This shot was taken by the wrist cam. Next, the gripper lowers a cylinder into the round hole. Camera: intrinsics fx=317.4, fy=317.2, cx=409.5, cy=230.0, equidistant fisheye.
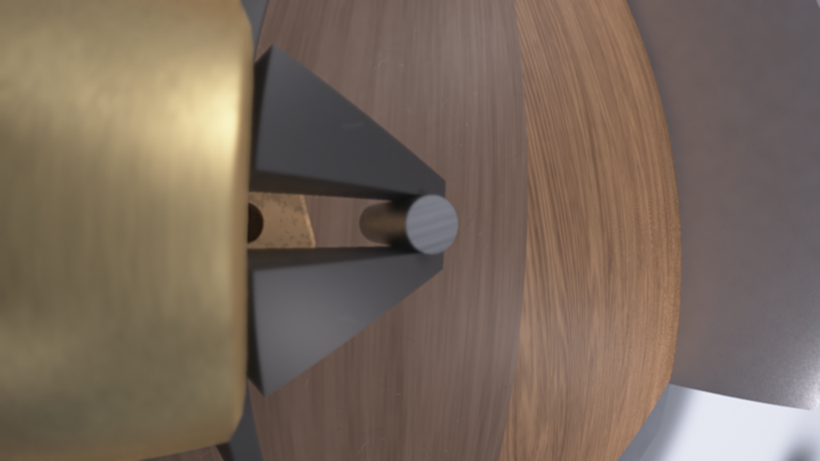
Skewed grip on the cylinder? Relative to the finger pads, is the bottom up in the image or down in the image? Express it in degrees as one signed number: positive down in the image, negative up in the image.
0
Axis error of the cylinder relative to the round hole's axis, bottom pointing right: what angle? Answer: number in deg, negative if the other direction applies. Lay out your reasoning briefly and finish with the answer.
Bottom at (378, 223)
30 mm back along its center line: (418, 224)
If it were straight, that would be at (427, 220)
The difference has a component of 8.3 px left
At about 3.56 px/mm, that's 8.3 / 3.56 = 2.3 mm
Its tail end leans asin(2.3 / 30) = 4° that way, so its bottom points right
So: 4
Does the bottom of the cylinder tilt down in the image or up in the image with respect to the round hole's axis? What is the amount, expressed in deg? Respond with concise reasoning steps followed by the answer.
Bottom at (378, 223)
30 mm back along its center line: (418, 224)
If it were straight, that would be at (427, 220)
The difference has a component of 4.3 px down in the image
At about 4.15 px/mm, that's 4.3 / 4.15 = 1.0 mm
Its tail end leans asin(1.0 / 30) = 2° that way, so its bottom points up in the image
So: up, 2°
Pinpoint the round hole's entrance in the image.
(243, 223)
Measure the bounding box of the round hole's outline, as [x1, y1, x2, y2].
[223, 201, 263, 244]
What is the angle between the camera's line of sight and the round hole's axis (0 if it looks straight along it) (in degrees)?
2°
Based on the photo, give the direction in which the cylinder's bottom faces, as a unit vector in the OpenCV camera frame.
[-0.41, -0.03, 0.91]
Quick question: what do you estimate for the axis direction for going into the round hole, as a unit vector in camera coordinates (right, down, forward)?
[-0.48, 0.00, 0.88]
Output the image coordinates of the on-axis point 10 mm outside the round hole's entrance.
(242, 222)
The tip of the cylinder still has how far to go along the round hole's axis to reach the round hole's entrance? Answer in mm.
Hard to tell when looking along the axis: roughly 5 to 16 mm. A look from the side would help.
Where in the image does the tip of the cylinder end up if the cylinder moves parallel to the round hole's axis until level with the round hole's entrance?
(369, 223)
